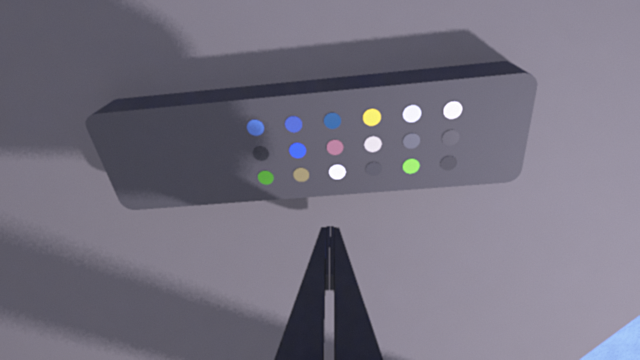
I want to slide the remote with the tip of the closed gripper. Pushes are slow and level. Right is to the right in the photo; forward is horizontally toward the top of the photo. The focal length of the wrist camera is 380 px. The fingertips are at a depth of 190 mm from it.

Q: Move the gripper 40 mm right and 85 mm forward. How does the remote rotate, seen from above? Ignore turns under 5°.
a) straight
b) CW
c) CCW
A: c

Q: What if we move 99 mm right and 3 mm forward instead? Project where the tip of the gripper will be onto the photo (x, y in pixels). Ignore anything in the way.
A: (531, 231)
